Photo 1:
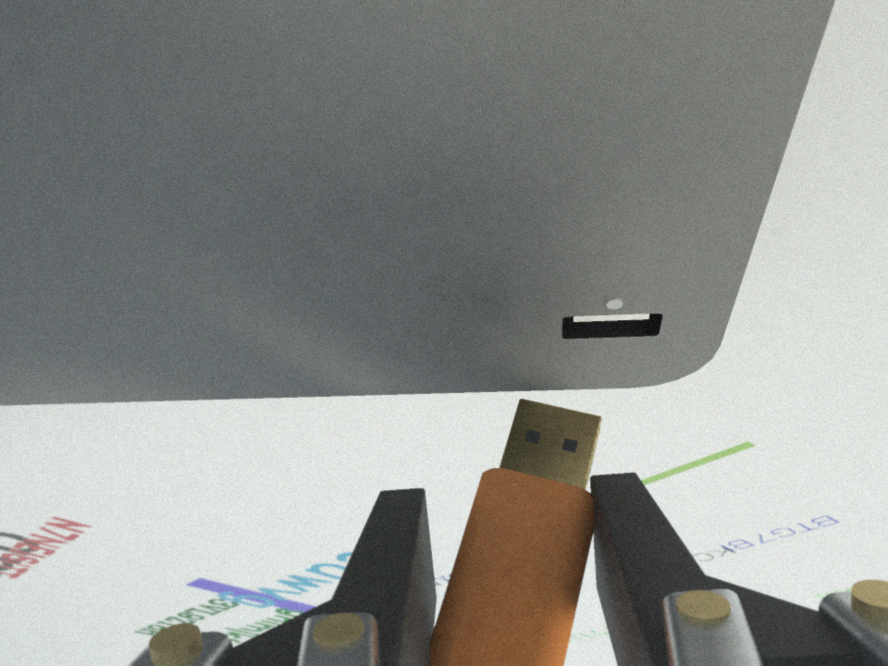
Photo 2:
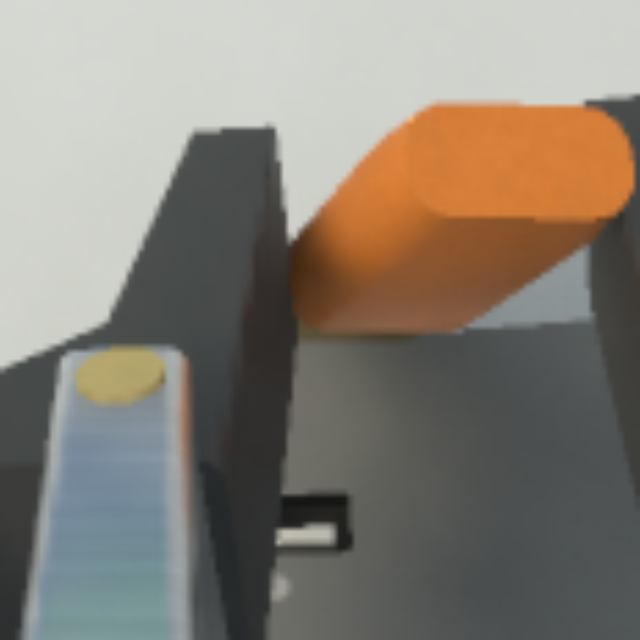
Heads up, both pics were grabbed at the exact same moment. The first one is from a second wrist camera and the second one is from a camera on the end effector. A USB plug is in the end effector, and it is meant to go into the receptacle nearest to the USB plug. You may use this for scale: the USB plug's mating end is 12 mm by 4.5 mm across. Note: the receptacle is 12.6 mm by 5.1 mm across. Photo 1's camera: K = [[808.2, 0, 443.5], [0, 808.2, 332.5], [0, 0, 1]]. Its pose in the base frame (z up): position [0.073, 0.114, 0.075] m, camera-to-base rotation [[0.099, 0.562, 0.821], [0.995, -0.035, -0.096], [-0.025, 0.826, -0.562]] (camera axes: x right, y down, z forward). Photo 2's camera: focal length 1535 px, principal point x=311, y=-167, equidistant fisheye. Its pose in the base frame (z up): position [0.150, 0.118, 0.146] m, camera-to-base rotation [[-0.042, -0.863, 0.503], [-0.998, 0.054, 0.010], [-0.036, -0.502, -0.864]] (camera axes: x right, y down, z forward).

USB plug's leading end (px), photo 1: x=560, y=413
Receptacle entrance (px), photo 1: x=611, y=326
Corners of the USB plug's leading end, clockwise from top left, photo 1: x=519, y=396, x=602, y=415, x=600, y=430, x=520, y=411
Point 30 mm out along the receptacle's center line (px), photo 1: x=636, y=553
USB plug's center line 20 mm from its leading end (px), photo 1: x=525, y=542
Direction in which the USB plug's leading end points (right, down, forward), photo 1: [0.30, -0.81, 0.51]
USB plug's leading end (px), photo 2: x=342, y=317
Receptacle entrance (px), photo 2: x=275, y=525
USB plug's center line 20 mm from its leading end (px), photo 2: x=414, y=255
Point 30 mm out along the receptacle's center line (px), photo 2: x=248, y=488
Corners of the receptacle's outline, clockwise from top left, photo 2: x=198, y=497, x=349, y=491, x=352, y=551, x=200, y=557
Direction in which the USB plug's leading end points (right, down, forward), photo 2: [-0.24, 0.50, 0.83]
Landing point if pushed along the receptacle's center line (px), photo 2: x=342, y=325
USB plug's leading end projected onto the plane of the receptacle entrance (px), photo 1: x=558, y=393
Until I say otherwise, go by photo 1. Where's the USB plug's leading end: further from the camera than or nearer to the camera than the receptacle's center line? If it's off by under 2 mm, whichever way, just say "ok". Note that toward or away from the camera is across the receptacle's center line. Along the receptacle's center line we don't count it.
Further
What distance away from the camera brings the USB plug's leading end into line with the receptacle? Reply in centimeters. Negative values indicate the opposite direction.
-1.64
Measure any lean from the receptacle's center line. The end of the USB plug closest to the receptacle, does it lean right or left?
It leans right.
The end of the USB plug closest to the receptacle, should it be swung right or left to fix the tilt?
It should be swung left.
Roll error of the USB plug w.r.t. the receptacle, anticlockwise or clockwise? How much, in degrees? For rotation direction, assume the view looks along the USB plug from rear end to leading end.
0.0°
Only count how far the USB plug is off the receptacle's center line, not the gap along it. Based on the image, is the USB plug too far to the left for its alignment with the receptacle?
Yes
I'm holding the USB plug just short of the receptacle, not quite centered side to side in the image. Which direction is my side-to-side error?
Leftward.
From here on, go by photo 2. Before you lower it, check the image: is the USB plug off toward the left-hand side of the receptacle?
No
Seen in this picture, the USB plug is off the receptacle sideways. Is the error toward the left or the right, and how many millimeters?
Toward the right, 5.7 mm
